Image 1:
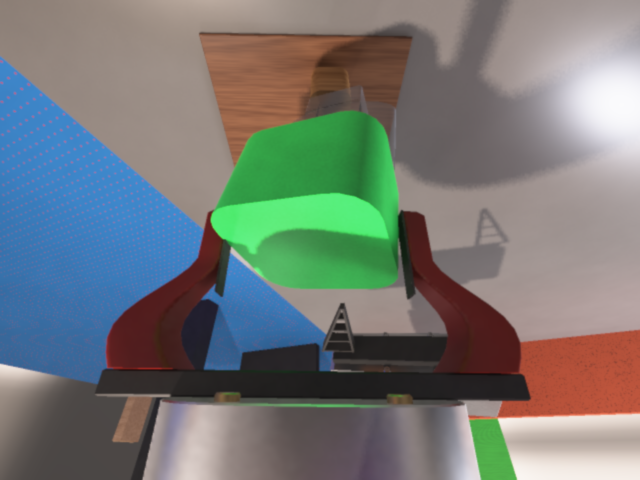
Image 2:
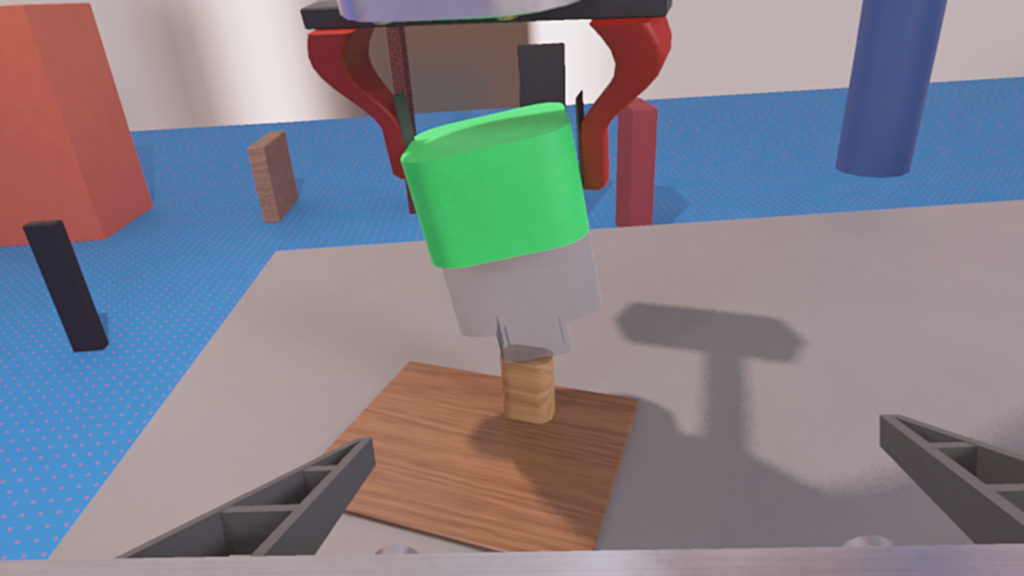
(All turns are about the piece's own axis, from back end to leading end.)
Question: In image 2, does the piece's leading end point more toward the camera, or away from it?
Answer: away

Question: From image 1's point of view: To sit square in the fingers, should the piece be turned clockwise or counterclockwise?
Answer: clockwise
